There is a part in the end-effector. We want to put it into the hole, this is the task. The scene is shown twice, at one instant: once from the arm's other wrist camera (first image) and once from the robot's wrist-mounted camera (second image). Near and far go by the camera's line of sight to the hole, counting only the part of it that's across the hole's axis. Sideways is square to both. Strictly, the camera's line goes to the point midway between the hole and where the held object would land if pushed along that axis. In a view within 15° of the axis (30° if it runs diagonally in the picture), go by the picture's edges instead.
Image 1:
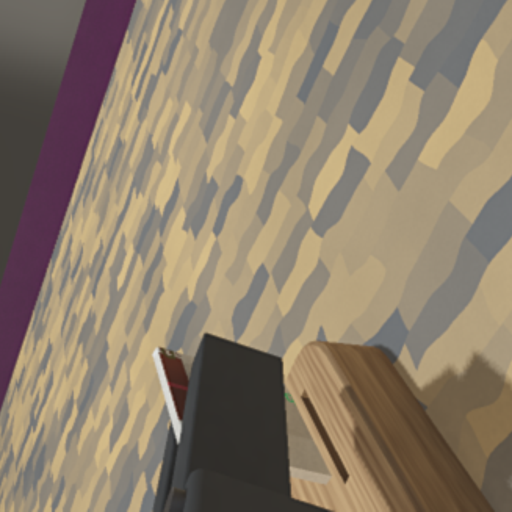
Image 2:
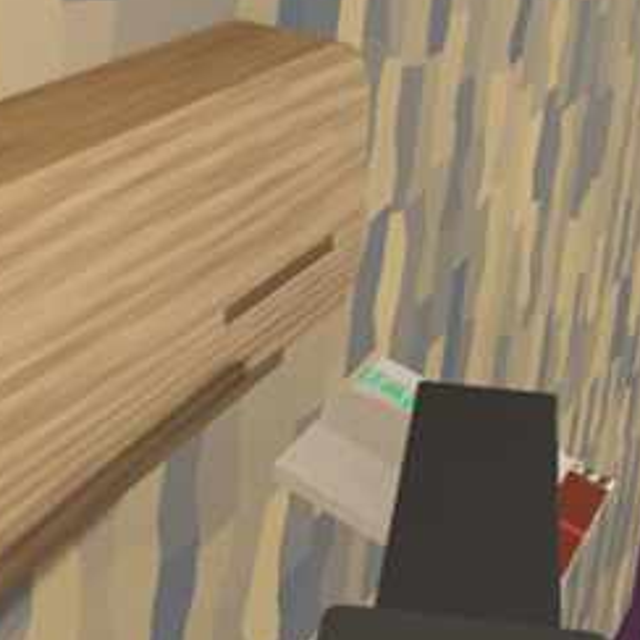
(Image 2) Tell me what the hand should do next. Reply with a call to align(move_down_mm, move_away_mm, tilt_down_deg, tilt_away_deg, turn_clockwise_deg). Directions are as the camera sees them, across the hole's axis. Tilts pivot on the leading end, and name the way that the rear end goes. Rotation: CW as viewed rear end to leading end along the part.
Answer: align(-13.0, 1.9, -9, -7, 1)
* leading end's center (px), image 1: [304, 430]
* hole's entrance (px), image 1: [323, 433]
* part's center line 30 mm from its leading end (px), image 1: [176, 397]
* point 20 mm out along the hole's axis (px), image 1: [242, 429]
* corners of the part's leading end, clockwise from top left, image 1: [286, 384], [332, 476], [326, 484], [280, 391]
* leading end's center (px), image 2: [329, 411]
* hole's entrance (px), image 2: [282, 277]
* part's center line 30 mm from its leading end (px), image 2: [561, 543]
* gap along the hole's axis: 12.8 mm
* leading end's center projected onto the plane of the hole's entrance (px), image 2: [237, 378]
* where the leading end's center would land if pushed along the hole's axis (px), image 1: [358, 433]
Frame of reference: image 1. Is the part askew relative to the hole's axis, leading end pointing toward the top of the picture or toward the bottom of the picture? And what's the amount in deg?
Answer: down, 9 deg
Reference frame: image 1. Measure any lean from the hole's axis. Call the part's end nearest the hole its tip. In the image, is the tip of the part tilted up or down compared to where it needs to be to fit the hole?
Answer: down
